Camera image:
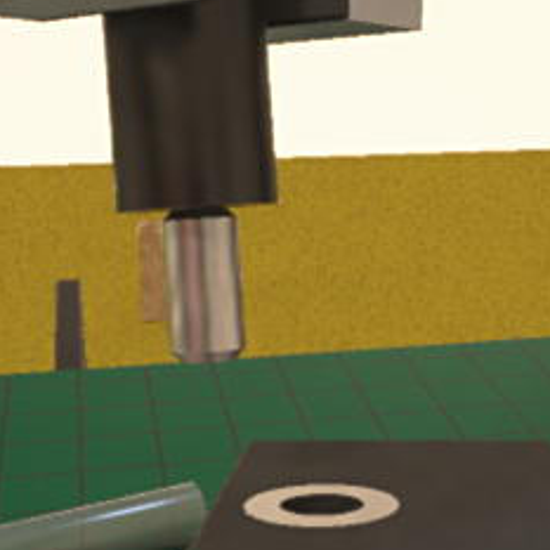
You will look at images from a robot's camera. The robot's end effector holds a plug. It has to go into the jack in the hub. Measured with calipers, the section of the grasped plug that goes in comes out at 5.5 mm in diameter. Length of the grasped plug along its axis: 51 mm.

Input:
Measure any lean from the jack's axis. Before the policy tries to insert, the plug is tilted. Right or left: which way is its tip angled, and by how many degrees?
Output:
Right, 3 degrees
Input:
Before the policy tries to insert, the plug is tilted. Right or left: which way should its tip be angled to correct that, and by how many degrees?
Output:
Left, 3 degrees
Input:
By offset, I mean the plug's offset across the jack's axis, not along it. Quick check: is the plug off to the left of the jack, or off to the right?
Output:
It's off to the left.
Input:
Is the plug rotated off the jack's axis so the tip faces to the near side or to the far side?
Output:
near side
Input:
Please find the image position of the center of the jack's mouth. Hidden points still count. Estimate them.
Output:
[321, 504]
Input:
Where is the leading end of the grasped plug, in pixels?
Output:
[209, 360]
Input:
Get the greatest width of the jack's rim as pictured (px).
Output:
85
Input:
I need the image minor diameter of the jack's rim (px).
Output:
23
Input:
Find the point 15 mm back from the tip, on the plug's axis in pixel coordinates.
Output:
[194, 152]
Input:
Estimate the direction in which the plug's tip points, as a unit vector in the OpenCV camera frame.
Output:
[0.07, 1.00, 0.04]
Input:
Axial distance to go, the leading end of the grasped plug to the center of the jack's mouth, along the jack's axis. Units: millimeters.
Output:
11 mm
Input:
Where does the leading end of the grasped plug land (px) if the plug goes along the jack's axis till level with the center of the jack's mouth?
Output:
[211, 505]
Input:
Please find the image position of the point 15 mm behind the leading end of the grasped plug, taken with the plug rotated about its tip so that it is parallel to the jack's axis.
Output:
[205, 151]
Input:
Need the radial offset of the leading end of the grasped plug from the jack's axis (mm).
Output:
8
